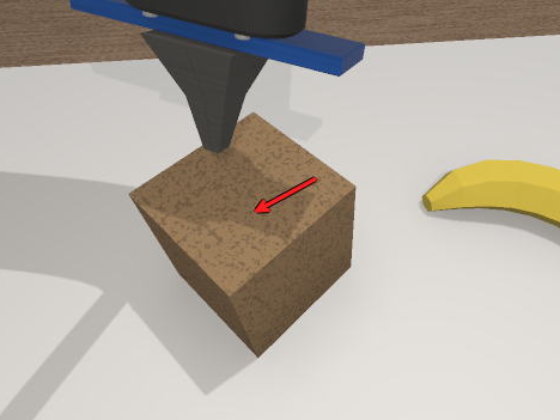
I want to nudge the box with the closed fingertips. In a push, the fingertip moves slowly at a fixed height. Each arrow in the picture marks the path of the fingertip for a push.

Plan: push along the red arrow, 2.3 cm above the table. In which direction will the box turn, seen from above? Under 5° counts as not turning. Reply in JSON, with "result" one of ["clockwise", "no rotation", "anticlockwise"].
{"result": "anticlockwise"}
